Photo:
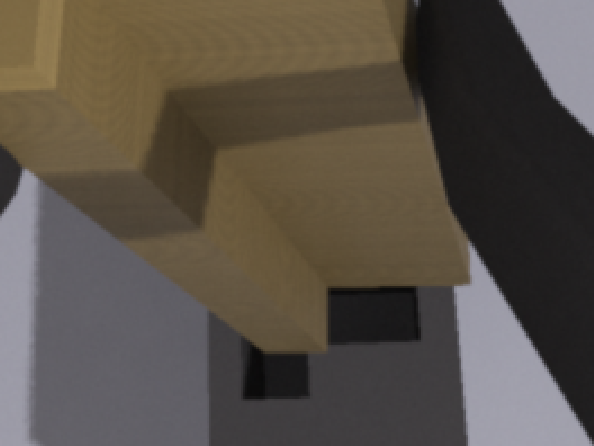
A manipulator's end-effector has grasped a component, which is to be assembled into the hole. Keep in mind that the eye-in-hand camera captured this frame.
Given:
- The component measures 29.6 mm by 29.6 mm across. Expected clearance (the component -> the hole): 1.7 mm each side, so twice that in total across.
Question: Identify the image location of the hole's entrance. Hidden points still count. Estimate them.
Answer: (328, 302)

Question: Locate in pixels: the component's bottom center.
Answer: (367, 247)

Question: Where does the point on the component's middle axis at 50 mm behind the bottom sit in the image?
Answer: (311, 151)

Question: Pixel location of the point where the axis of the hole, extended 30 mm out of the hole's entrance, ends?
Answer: (319, 277)

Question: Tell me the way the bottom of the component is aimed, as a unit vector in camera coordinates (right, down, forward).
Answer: [0.21, 0.45, 0.87]

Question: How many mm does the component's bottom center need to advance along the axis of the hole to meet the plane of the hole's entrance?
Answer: Unclear when looking along the axis: roughly 44 to 71 mm. A side view would settle it.

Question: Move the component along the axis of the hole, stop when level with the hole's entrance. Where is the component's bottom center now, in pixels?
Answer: (374, 298)

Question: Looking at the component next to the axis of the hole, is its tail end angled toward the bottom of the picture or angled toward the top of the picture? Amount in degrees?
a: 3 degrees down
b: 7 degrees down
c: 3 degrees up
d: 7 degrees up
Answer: c

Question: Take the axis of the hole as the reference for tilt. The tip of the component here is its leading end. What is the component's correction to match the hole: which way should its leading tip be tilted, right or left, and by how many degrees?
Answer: Left, 6 degrees

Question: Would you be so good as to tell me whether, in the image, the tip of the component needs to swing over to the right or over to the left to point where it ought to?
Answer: It needs to swing 6° over to the left.

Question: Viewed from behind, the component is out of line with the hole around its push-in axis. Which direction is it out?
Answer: Clockwise

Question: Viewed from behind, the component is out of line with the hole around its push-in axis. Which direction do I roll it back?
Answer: Counterclockwise
